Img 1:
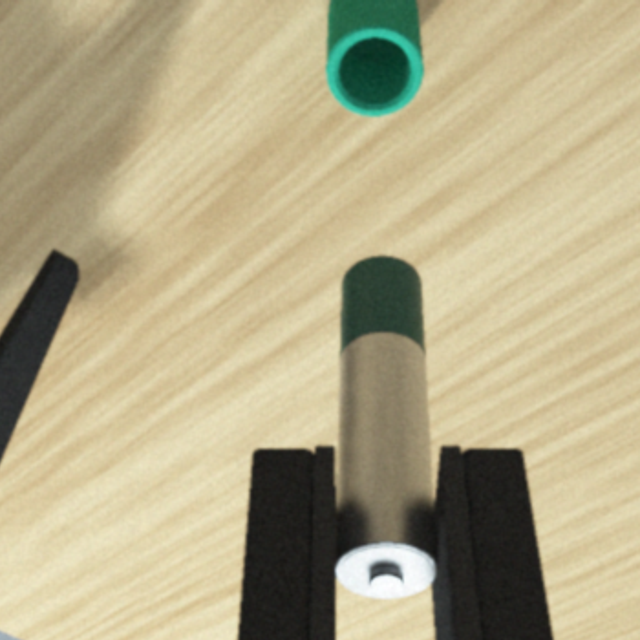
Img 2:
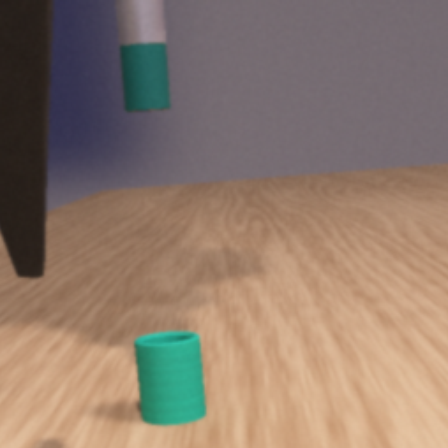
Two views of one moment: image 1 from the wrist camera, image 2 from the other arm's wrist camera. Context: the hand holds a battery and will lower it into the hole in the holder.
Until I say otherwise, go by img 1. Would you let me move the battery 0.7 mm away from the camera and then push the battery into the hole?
No. That move goes the wrong way. Shift the battery 0.7 mm towards the camera. Then guide it straight in.
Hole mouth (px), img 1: (374, 73)
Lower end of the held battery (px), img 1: (381, 284)
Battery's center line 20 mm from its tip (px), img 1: (383, 399)
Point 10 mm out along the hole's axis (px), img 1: (375, 106)
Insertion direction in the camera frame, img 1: [0.01, -0.75, 0.66]
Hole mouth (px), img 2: (166, 337)
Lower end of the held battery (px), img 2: (148, 111)
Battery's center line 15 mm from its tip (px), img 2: (142, 40)
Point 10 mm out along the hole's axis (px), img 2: (163, 296)
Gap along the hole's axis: 52.6 mm
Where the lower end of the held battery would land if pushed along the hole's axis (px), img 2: (169, 337)
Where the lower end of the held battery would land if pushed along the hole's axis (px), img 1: (375, 78)
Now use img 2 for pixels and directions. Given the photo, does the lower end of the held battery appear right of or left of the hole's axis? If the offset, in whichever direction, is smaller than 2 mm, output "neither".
neither
